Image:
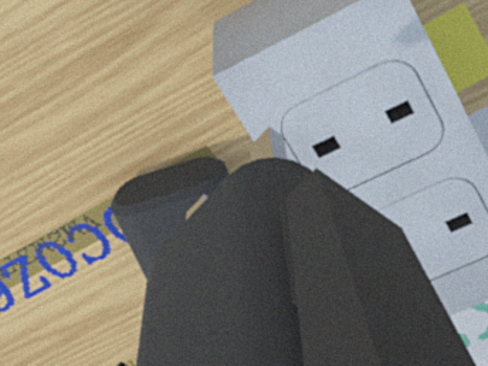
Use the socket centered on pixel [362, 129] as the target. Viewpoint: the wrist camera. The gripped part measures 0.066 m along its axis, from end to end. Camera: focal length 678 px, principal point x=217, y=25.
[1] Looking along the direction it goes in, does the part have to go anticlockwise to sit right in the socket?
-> No
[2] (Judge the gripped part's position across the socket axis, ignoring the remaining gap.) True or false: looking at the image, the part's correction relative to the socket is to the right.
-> True
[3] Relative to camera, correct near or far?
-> Far
